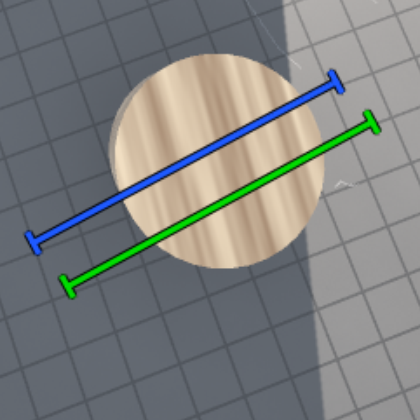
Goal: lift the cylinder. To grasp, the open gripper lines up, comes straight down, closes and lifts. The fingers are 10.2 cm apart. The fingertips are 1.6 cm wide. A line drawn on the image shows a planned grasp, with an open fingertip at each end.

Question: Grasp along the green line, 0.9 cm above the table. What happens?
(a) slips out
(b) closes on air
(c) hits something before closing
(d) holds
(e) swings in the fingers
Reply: d
